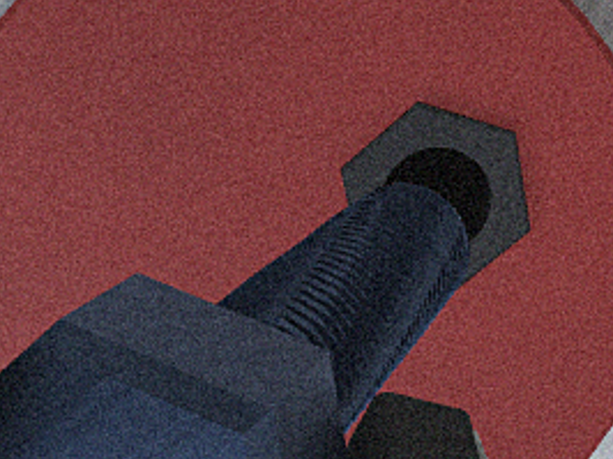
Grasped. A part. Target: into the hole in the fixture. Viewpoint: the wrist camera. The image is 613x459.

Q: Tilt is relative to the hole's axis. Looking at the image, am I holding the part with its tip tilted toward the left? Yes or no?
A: No
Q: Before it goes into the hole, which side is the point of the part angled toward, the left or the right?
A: It's angled toward the right.
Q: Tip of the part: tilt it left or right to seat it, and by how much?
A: Left by 13°
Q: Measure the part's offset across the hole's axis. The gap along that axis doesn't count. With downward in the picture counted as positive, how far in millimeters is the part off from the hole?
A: -5.7 mm
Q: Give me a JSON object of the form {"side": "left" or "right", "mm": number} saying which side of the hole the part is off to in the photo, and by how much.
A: {"side": "left", "mm": 4.9}
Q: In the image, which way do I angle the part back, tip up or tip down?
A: Tip up
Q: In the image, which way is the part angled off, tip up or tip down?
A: Tip down
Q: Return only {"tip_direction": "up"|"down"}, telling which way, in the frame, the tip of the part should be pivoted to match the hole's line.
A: {"tip_direction": "up"}
